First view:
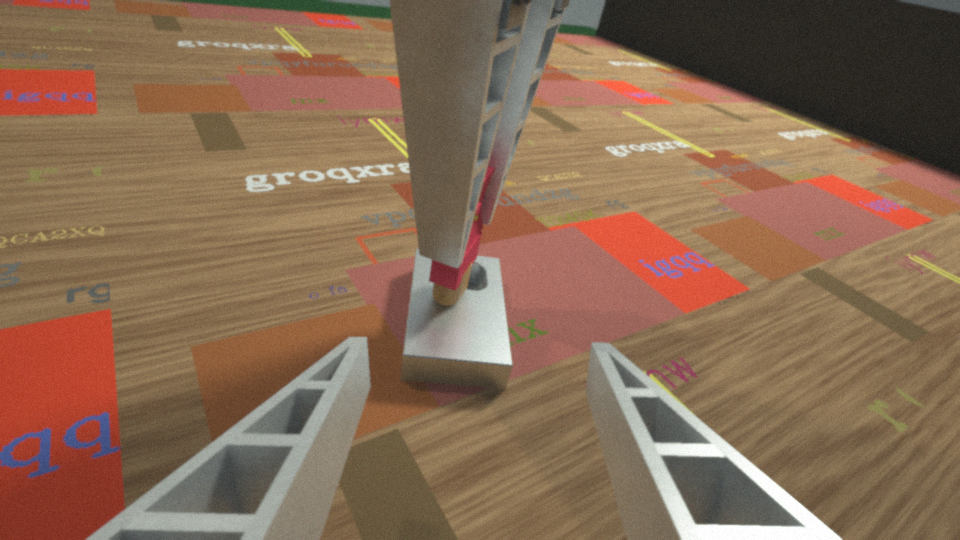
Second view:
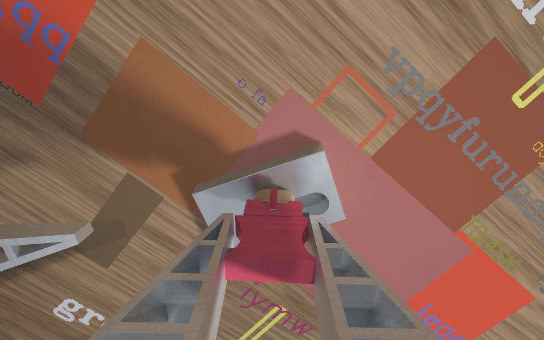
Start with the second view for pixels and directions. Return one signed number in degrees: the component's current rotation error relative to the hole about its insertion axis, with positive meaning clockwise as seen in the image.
21
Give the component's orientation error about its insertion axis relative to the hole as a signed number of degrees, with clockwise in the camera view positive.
21°
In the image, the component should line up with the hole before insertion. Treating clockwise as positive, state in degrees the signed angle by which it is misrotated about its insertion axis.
+21°
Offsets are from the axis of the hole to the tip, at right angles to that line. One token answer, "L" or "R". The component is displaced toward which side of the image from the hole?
L
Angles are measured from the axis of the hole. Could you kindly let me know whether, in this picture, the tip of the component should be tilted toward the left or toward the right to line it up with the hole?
The tip should be tilted toward the left.
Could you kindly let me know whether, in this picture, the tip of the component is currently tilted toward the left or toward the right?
The tip is tilted toward the right.
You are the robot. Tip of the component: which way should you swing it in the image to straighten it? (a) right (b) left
b
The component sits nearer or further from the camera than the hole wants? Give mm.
Nearer, 7.3 mm.
